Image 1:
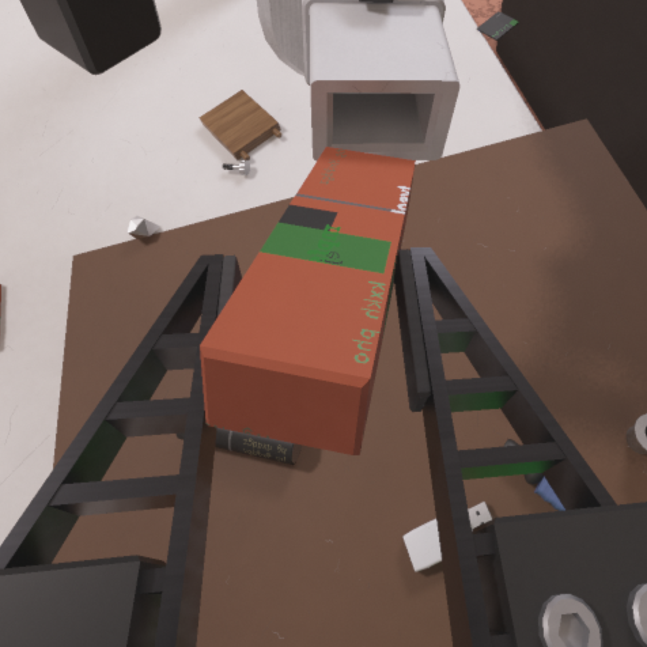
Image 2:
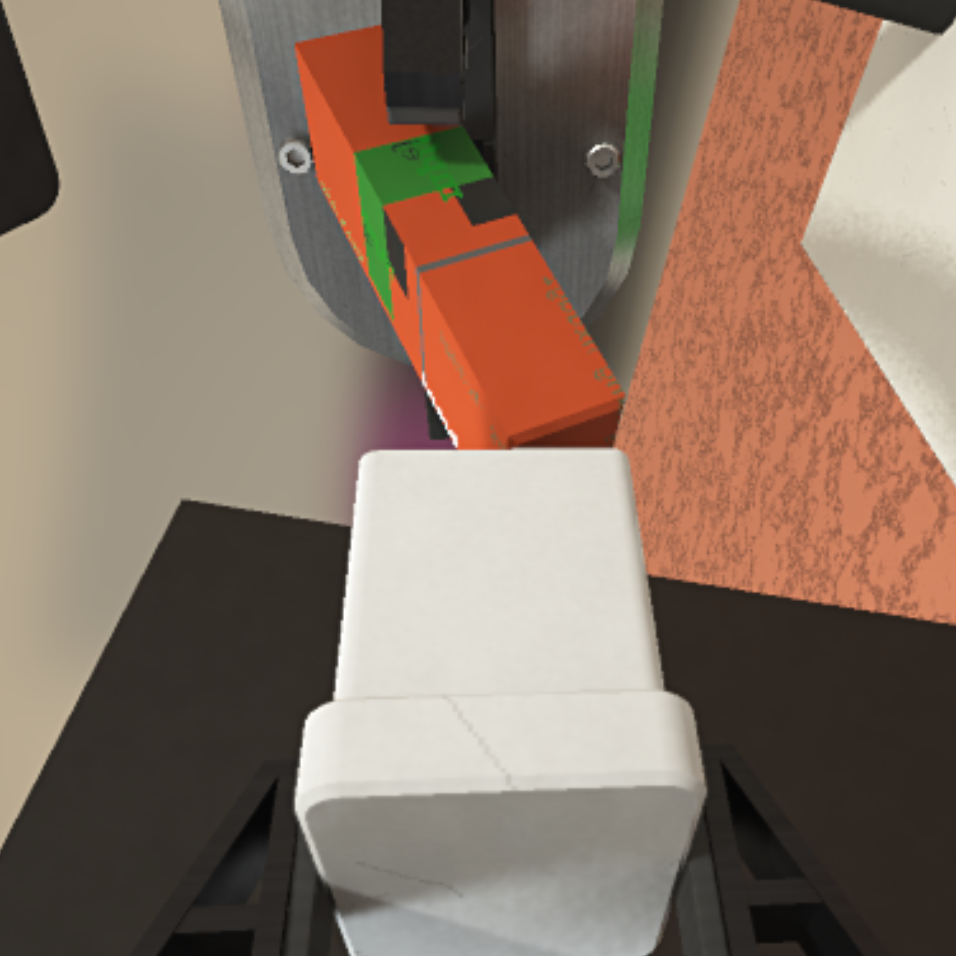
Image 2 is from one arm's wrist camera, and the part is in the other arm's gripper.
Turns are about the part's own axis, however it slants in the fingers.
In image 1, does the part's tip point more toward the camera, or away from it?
away
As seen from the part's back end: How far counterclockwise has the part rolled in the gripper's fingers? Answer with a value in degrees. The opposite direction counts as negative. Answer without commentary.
-4
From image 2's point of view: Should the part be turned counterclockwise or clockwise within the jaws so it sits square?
clockwise
